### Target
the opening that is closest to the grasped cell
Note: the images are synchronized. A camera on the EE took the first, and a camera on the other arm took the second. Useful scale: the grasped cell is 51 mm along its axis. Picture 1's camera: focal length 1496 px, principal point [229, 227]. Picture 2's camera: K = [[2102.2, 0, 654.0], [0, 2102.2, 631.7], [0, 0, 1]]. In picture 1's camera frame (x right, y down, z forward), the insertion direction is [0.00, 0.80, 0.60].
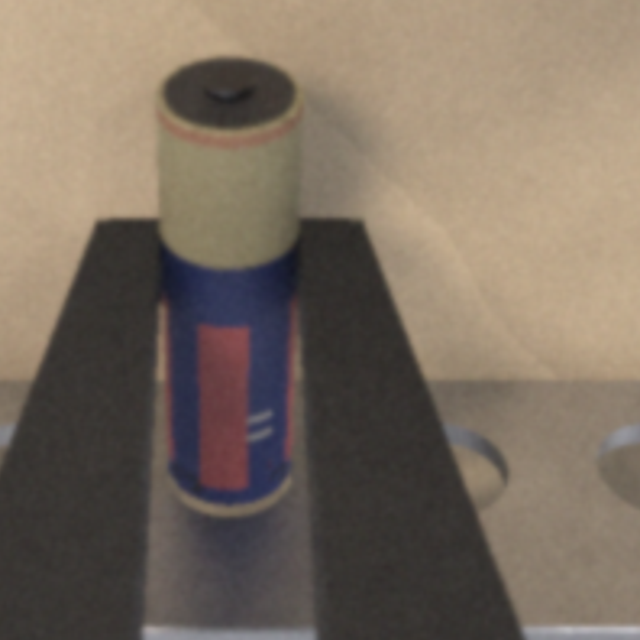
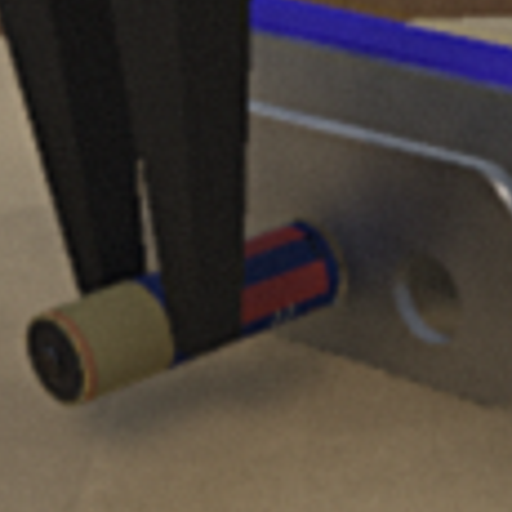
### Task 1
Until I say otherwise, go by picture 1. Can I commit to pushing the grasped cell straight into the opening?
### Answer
Yes. It's lined up and straight, so guide it straight in.
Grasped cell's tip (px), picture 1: [229, 462]
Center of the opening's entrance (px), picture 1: [229, 468]
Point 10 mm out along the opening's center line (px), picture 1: [229, 405]
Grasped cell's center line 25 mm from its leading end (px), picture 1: [229, 294]
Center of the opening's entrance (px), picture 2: [314, 262]
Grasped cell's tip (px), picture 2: [310, 264]
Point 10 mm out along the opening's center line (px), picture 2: [268, 280]
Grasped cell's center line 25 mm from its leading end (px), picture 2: [189, 310]
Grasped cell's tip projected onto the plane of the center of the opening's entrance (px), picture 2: [314, 262]
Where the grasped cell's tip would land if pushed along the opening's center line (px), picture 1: [229, 468]
